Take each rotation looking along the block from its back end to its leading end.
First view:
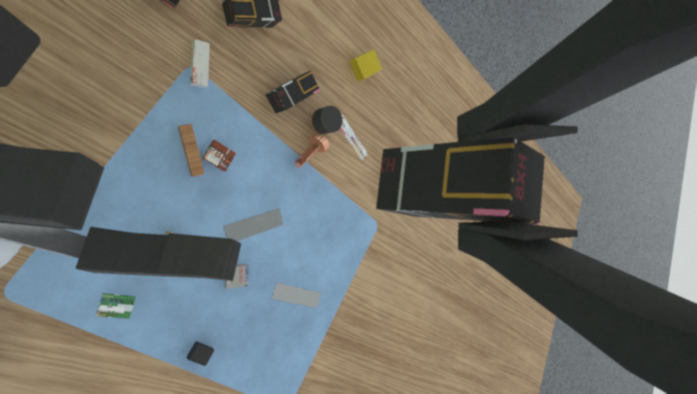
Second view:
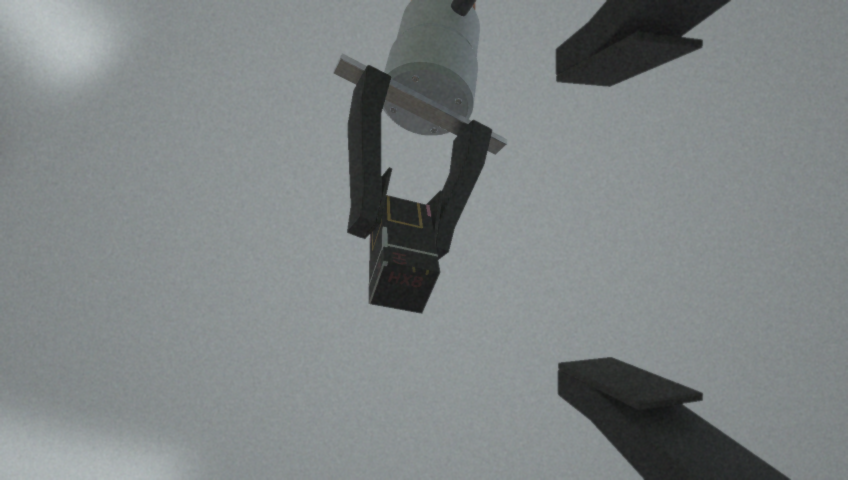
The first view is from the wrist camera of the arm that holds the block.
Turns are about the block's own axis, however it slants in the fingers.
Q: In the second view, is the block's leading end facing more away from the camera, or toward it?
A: toward
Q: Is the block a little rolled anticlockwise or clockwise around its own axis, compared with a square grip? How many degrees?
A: 11 degrees clockwise
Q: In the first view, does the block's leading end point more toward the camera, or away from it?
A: away
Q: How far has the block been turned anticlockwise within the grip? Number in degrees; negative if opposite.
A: -11
